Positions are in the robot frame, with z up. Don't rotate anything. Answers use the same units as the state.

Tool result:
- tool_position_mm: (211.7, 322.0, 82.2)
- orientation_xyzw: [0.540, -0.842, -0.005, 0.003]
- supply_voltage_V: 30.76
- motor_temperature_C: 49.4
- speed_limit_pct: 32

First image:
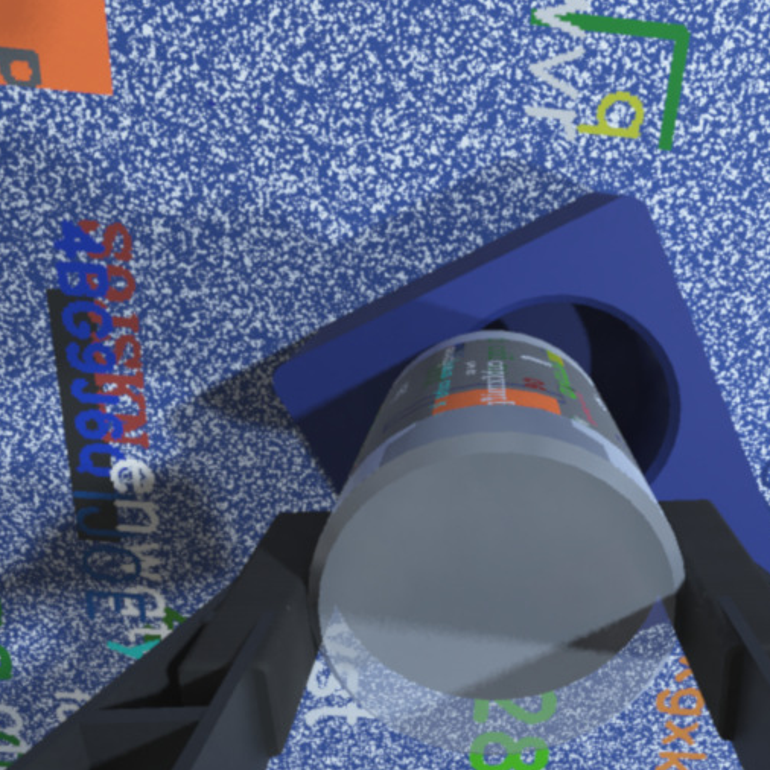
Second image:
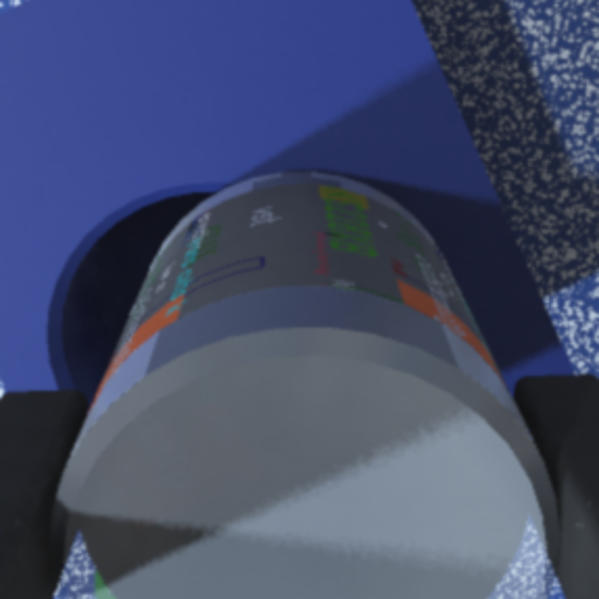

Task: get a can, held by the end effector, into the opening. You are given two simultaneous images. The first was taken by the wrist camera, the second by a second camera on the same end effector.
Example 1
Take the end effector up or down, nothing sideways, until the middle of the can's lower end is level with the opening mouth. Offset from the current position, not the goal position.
(0.0, 0.0, -0.4)
